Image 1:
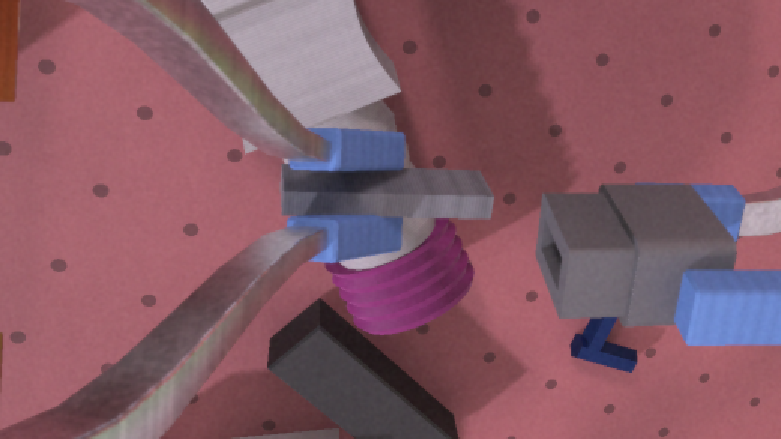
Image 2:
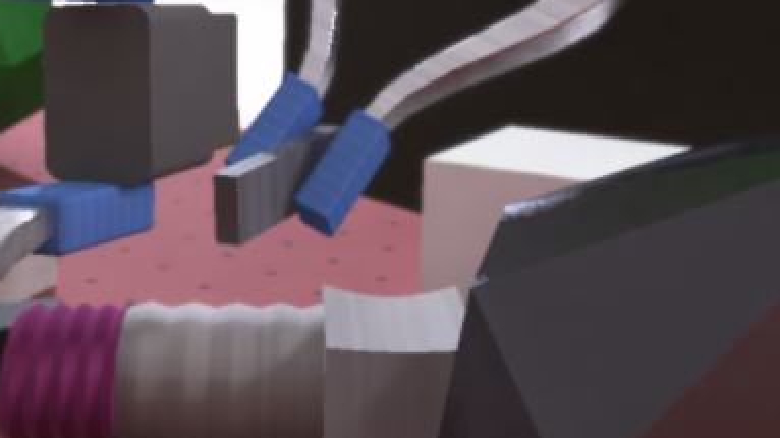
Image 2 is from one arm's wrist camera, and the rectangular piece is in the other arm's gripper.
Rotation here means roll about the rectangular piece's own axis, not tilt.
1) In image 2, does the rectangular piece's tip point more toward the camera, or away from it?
toward
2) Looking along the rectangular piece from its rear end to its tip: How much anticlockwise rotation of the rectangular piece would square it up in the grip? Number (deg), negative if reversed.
23
